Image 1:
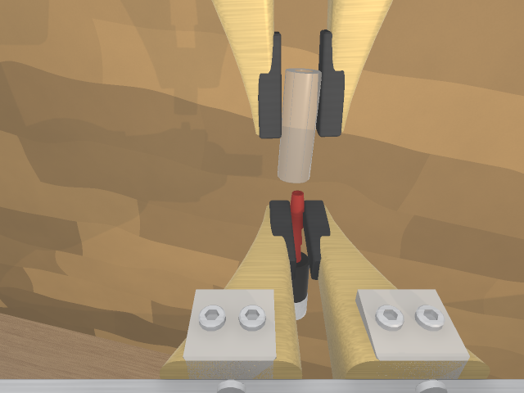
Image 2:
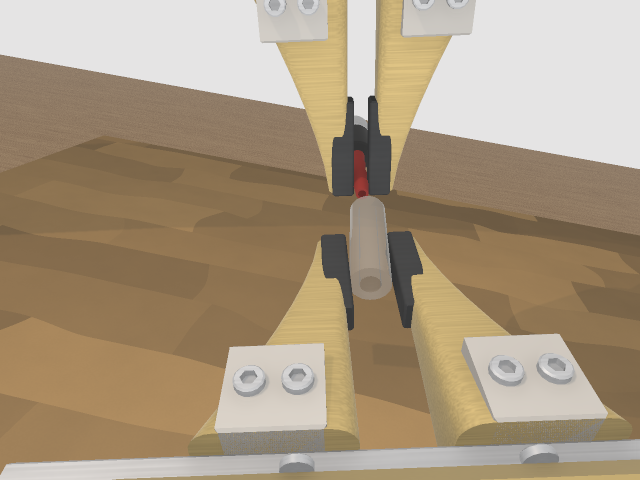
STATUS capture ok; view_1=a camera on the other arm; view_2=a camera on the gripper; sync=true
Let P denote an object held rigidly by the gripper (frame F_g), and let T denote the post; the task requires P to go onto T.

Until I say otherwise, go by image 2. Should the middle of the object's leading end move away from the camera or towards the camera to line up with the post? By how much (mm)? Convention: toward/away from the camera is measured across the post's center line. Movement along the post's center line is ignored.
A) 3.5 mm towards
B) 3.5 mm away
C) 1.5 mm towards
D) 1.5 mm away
A

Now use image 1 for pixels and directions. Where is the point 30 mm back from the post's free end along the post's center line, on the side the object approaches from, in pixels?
(303, 99)

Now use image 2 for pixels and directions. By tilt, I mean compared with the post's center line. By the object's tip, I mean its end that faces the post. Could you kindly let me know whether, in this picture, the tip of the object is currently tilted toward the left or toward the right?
The tip is tilted toward the right.

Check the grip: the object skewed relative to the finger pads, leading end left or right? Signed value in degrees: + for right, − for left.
+5

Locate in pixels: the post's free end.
(362, 193)

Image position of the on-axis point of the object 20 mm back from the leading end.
(369, 251)

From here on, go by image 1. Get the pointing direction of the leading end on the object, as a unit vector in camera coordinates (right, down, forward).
[-0.05, 0.88, 0.46]

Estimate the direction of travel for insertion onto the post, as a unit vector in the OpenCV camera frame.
[0.00, 0.88, 0.48]

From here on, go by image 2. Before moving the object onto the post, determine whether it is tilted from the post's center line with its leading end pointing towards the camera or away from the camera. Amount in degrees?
1 deg towards

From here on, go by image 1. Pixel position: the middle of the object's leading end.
(293, 177)

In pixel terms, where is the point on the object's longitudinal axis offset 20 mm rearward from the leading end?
(299, 116)

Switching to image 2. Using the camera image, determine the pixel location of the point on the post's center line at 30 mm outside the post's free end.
(369, 253)

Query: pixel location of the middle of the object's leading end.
(367, 210)

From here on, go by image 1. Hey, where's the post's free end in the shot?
(297, 193)

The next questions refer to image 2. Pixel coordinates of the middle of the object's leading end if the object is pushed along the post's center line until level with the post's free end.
(366, 203)

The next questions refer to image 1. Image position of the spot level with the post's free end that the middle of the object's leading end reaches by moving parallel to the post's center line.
(292, 188)
